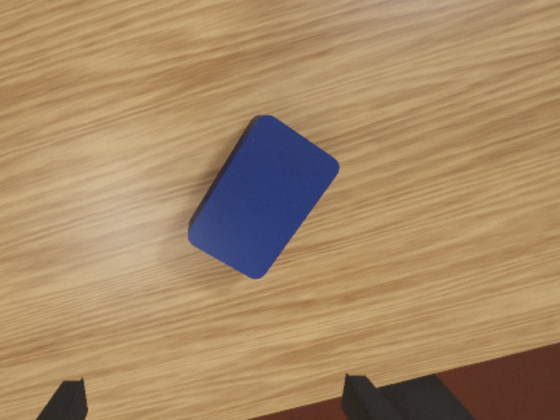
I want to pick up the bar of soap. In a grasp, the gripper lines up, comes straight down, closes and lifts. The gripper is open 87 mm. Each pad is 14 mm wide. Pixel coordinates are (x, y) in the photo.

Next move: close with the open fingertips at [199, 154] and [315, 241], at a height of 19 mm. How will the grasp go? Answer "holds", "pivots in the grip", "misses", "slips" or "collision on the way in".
holds
